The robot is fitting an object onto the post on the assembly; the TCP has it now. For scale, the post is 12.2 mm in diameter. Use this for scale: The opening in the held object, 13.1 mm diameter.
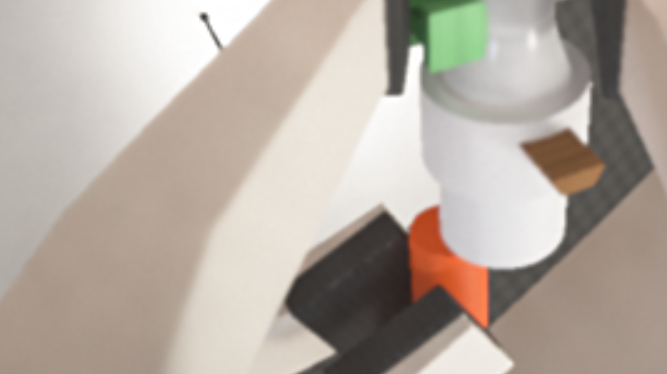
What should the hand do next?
Move the object 8 mm to the left and 9 mm away from the viewer. Then push it straight on.
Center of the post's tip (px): (448, 229)
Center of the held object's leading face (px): (502, 226)
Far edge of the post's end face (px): (449, 203)
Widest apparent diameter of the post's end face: 78 px
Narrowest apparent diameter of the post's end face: 52 px
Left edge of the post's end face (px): (409, 228)
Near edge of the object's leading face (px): (503, 269)
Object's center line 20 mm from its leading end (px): (503, 120)
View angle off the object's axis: 46.2 deg
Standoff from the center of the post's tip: 9 mm
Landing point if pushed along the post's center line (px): (501, 267)
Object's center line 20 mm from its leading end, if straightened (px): (503, 120)
